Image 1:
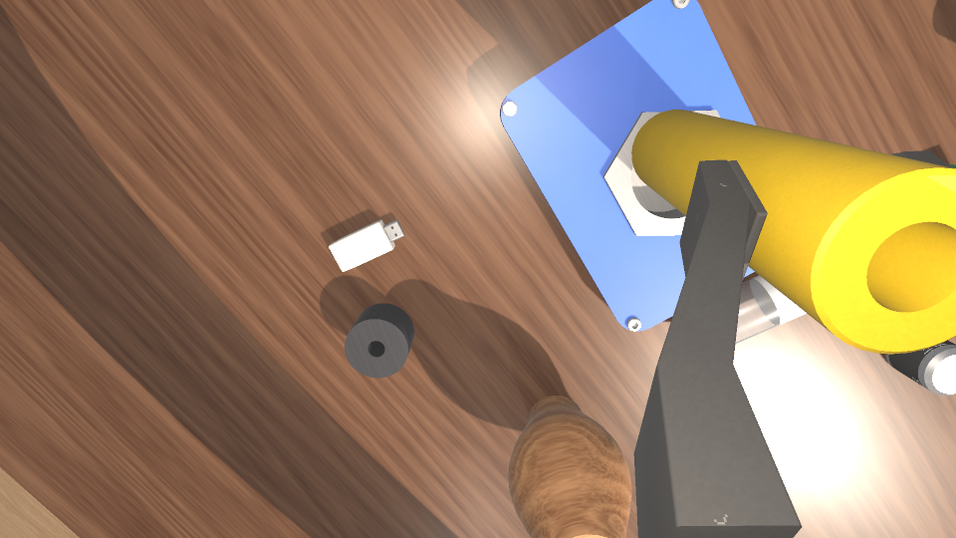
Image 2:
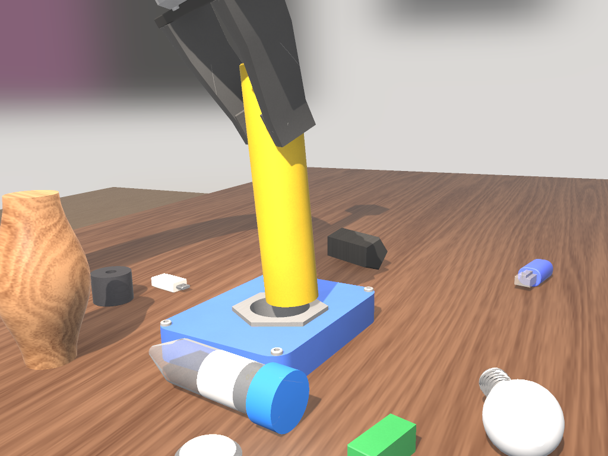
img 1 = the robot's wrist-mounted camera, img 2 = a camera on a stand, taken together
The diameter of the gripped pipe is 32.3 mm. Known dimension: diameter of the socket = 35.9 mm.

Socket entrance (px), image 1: (675, 175)
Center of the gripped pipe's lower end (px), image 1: (672, 151)
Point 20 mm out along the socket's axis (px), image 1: (693, 180)
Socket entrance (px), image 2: (279, 306)
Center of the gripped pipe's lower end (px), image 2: (292, 297)
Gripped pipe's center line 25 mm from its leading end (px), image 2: (288, 258)
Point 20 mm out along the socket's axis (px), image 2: (279, 274)
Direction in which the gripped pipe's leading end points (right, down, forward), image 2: [0.09, 0.97, 0.23]
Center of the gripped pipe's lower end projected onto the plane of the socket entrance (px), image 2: (292, 301)
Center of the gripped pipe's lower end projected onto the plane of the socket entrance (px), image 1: (670, 150)
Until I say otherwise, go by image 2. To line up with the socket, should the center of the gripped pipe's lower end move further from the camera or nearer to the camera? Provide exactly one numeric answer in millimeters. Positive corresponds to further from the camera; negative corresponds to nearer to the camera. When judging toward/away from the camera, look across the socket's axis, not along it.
-6.9
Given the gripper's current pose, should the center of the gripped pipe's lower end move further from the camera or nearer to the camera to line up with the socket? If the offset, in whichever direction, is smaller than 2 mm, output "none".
Nearer
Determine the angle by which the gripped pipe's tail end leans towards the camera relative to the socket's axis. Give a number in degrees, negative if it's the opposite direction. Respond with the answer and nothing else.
0
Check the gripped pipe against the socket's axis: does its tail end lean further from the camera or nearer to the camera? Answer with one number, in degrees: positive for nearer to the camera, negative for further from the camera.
0
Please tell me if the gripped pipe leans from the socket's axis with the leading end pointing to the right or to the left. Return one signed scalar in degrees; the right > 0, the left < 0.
4
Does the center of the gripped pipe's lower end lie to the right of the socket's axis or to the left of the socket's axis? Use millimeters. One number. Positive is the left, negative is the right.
-7.5
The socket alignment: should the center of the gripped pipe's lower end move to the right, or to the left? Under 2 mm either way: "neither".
Left
